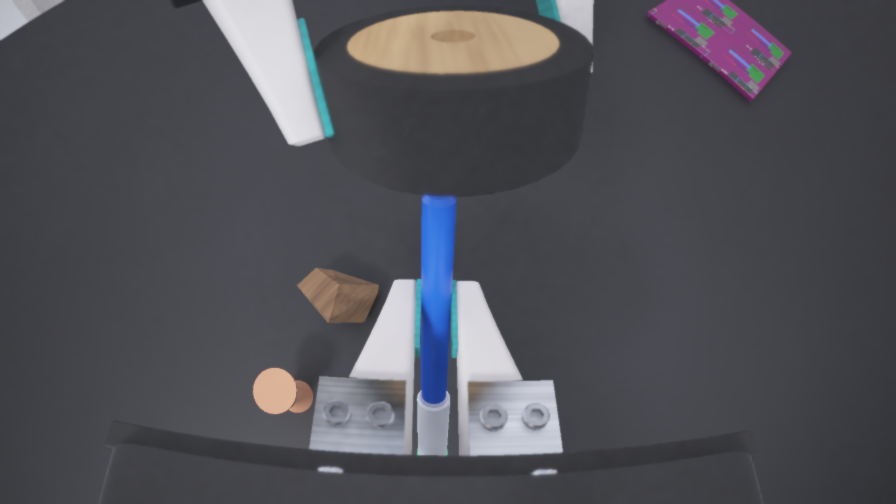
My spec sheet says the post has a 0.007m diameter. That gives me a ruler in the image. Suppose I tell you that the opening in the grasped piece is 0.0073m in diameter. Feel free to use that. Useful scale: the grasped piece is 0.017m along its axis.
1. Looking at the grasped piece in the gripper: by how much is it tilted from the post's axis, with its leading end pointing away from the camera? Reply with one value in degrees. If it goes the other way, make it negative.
11

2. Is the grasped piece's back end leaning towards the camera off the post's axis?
yes

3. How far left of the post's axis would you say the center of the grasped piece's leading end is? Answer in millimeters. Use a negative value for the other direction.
-2.4

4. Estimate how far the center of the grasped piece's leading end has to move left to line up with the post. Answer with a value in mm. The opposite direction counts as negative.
2.4

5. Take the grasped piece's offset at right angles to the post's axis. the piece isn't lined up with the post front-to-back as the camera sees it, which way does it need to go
back, away from the camera

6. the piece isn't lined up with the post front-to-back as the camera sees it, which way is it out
forward, toward the camera

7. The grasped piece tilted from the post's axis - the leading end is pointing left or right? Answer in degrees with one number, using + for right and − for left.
3

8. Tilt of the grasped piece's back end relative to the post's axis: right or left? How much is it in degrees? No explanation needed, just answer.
left, 3 deg
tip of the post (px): (439, 194)
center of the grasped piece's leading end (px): (454, 125)
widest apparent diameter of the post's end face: 24 px
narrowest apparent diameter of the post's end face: 10 px
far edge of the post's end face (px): (439, 189)
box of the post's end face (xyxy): [427, 189, 451, 199]
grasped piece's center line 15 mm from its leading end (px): (453, 45)
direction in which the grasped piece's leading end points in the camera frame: [0.03, 0.72, 0.69]
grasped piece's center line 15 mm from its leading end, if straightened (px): (458, 42)
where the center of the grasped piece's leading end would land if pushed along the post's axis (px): (451, 204)
